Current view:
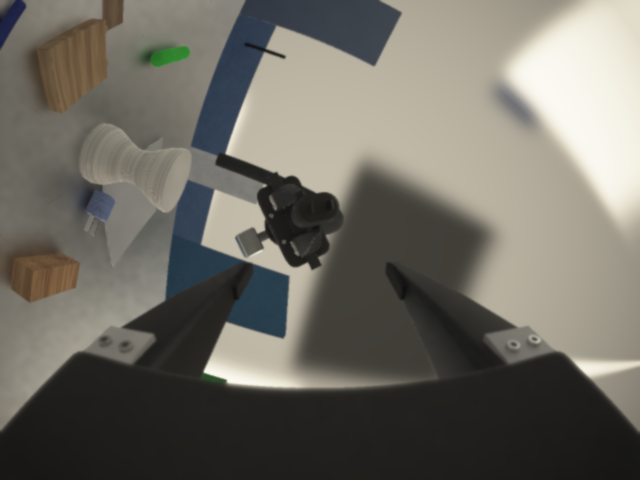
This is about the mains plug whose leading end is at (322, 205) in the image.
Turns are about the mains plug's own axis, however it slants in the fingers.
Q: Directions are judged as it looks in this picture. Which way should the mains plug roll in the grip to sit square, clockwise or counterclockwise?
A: counterclockwise

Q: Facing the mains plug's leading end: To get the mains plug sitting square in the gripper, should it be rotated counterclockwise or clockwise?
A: counterclockwise

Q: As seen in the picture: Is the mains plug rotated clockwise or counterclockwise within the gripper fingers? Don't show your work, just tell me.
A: clockwise
